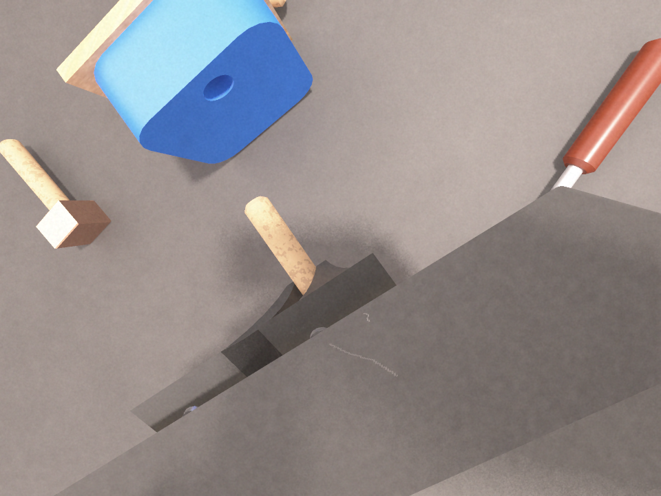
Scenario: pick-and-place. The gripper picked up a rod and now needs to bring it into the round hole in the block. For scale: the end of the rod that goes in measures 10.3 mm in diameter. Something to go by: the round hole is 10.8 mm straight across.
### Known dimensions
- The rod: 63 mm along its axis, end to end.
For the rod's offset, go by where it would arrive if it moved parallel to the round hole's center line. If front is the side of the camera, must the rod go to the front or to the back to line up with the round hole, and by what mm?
To the front, 15 mm.
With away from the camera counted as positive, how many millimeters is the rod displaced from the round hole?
15 mm
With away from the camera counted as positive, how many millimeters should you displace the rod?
-15 mm
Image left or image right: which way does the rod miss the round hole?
Image left
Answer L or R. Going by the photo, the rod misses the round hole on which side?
L
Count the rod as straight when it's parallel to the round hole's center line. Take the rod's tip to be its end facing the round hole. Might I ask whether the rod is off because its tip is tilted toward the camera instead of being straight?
Yes
